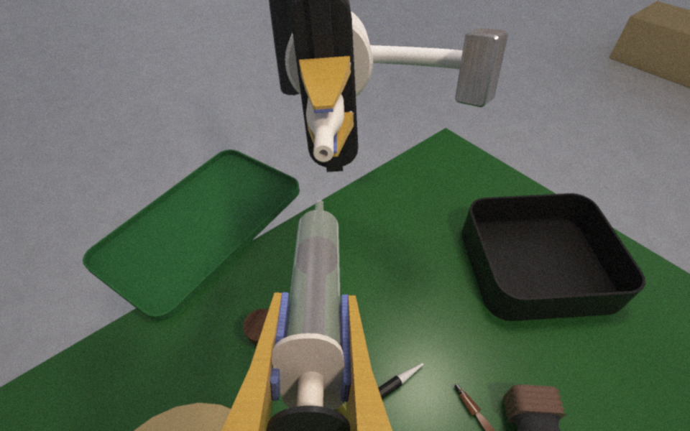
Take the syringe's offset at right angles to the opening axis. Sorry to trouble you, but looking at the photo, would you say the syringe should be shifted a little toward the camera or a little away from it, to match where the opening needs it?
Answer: toward

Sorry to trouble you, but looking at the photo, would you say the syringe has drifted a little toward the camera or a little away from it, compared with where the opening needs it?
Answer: away

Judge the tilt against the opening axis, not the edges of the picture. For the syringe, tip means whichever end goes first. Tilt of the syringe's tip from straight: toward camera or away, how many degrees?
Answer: Away, 5°

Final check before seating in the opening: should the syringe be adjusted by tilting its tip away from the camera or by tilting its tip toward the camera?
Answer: It should be adjusted by tilting its tip 5° toward the camera.
